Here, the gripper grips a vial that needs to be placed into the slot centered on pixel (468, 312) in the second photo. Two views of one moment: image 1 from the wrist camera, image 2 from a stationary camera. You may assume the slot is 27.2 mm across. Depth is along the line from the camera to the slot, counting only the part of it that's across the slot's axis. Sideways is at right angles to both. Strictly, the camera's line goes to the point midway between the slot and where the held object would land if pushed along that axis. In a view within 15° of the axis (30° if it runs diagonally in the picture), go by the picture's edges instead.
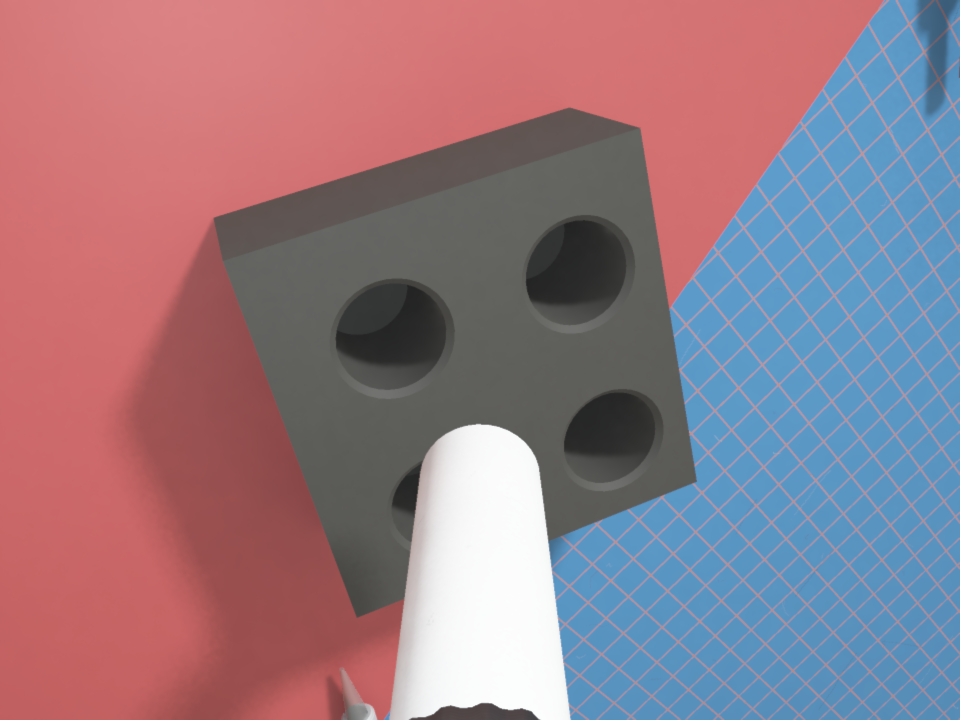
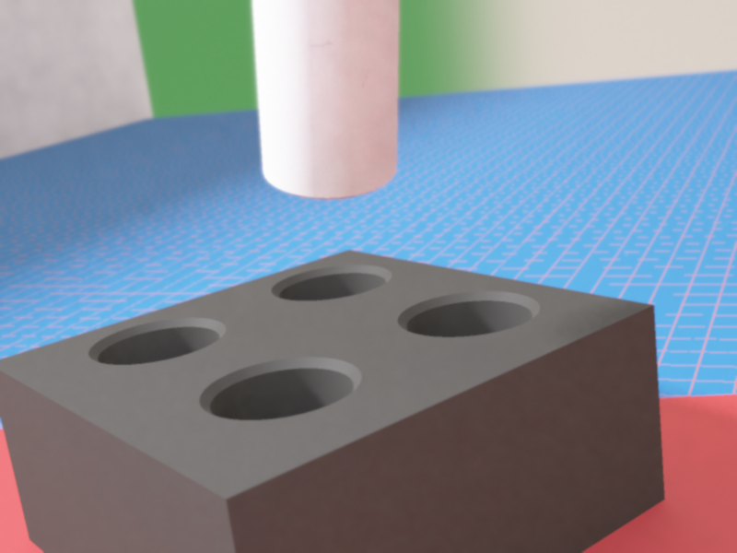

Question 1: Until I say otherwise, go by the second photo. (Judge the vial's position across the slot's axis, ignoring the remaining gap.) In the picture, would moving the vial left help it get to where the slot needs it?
No

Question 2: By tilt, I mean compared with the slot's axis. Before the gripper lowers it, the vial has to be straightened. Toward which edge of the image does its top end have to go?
Left

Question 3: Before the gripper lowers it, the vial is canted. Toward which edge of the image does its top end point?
Right

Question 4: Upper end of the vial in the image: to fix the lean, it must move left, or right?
left

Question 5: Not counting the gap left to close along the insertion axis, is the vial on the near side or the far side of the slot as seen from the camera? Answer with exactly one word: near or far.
near

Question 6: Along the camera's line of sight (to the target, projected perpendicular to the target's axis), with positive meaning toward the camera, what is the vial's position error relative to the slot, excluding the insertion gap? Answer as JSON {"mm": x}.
{"mm": 13.1}

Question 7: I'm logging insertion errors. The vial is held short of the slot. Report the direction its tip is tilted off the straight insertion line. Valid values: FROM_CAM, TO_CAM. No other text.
FROM_CAM

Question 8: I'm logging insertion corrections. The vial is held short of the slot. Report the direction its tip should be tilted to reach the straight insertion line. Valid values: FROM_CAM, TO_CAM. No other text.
TO_CAM

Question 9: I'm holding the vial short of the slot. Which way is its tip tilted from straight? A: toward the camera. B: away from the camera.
B
